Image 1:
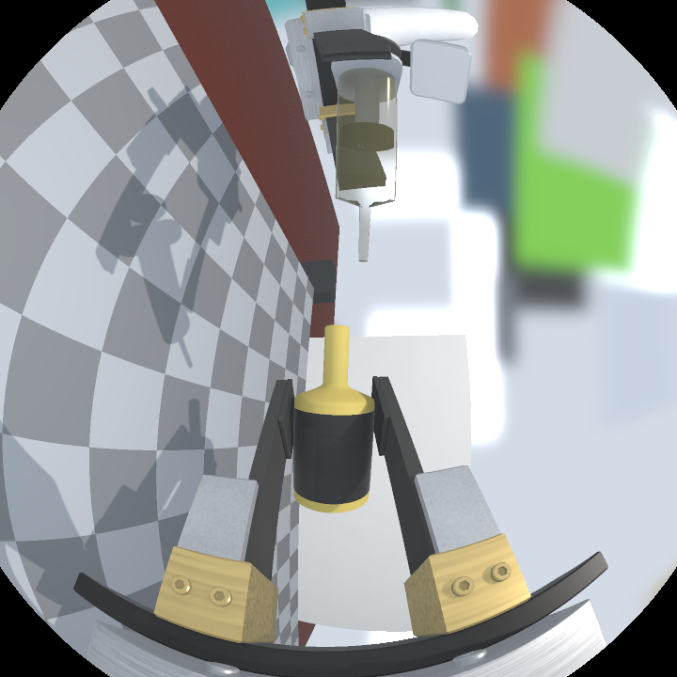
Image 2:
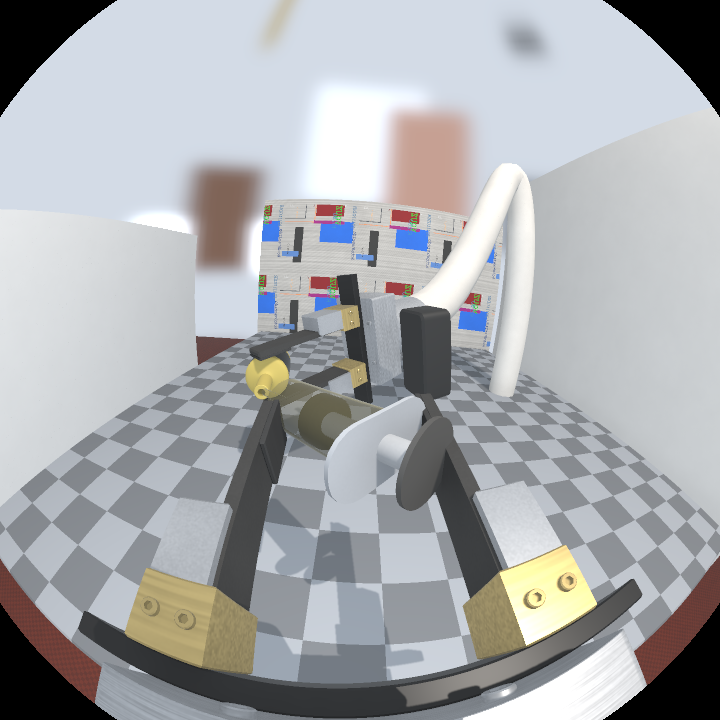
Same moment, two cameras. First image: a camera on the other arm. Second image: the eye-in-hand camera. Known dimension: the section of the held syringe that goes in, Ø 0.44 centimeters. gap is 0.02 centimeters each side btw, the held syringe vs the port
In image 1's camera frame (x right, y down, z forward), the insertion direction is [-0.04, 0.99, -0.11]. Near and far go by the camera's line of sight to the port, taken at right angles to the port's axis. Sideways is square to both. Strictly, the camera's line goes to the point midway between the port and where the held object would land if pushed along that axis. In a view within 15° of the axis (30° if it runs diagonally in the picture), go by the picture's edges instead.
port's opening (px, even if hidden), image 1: (337, 326)
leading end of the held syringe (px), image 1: (363, 261)
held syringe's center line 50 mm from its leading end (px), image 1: (366, 135)
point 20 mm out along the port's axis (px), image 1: (339, 278)
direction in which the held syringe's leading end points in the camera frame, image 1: [-0.02, 0.89, 0.46]
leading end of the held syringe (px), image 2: (264, 391)
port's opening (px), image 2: (261, 392)
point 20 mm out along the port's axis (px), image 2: (256, 406)
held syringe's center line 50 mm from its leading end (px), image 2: (327, 422)
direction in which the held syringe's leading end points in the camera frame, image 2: [-0.72, -0.13, 0.68]
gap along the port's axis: 25 mm
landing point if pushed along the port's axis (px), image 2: (269, 376)
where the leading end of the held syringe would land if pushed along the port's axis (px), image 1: (362, 324)
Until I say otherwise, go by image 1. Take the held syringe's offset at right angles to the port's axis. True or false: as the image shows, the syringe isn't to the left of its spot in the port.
True
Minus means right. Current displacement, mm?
-9 mm
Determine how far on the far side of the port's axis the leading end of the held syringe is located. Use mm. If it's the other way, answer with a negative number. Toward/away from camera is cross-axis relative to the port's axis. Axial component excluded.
-7
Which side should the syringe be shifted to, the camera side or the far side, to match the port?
The far side, 7 mm.
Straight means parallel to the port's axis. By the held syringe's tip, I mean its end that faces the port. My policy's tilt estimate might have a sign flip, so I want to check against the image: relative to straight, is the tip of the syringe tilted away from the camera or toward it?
The tip is tilted away from the camera.
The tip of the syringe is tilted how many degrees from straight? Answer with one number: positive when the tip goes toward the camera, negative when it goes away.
-34°
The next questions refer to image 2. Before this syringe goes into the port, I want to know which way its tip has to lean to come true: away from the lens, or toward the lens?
Toward the lens
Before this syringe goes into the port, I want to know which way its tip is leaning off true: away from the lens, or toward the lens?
Away from the lens
